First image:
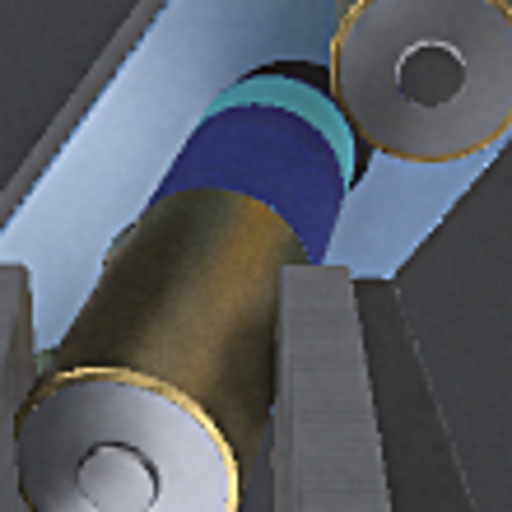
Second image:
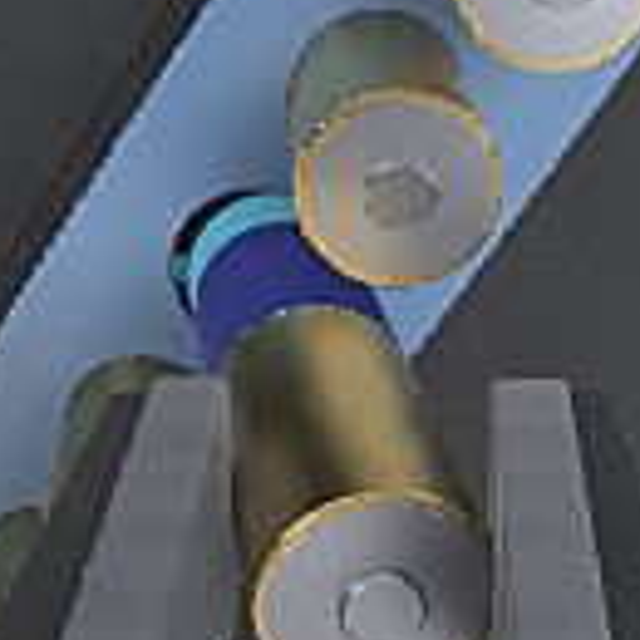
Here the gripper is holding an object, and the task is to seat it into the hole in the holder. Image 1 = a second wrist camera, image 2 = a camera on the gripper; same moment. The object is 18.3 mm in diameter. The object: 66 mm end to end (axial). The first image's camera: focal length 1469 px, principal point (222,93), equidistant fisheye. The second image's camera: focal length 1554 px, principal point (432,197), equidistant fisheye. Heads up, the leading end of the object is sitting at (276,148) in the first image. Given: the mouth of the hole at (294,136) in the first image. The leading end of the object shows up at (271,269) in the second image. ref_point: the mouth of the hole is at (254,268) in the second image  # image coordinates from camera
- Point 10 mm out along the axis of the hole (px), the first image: (289,171)
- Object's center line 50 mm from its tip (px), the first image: (169,374)
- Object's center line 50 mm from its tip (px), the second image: (345,500)
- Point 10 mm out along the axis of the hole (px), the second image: (253,305)
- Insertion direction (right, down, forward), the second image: [-0.10, -0.33, 0.94]
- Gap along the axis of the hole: 2.1 mm
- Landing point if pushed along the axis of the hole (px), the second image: (271,262)
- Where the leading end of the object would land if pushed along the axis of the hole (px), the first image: (277,141)

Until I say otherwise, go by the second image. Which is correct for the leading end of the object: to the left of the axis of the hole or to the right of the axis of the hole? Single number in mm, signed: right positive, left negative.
1.9

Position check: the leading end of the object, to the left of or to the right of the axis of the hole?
Right

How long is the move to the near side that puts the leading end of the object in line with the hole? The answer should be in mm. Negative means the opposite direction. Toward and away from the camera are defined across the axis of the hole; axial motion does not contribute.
-0.8

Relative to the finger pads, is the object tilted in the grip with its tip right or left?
Left

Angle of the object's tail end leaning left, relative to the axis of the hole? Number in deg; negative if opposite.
-6.5

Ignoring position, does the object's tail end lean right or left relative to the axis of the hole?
Right
